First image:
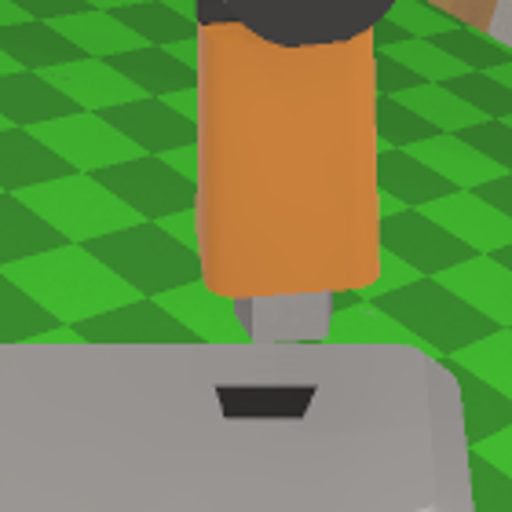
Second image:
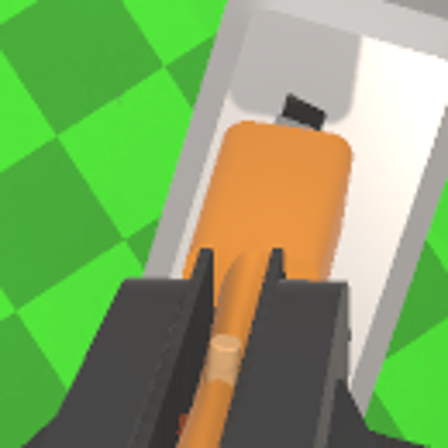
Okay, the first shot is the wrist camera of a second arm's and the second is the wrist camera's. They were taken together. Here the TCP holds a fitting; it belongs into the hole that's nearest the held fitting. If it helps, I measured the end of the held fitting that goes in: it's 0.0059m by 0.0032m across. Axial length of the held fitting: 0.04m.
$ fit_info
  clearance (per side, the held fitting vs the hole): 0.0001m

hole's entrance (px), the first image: (265, 401)
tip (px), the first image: (287, 328)
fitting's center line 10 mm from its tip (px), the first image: (285, 174)
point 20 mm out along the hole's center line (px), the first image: (260, 94)
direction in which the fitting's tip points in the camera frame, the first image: [0.00, 0.95, 0.30]
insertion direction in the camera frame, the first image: [0.00, 0.95, 0.31]
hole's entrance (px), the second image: (298, 132)
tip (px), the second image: (292, 149)
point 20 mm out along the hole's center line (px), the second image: (256, 282)
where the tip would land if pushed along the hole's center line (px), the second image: (301, 117)
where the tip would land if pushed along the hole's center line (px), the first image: (287, 400)
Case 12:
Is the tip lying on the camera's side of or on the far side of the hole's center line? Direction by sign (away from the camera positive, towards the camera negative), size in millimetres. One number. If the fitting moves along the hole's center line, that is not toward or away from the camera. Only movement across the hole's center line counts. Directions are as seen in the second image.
-1.4
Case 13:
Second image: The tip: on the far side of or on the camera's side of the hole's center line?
camera's side
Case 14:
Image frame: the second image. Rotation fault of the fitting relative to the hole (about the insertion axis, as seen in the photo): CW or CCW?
CCW
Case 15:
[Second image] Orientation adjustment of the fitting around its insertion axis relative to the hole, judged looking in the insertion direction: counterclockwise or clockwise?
clockwise
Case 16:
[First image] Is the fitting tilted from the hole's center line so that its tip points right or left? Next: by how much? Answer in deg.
0°
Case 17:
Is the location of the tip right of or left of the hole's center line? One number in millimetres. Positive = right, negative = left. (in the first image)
1.4
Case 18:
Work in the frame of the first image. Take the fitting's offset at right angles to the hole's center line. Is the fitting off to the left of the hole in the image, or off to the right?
It's off to the right.
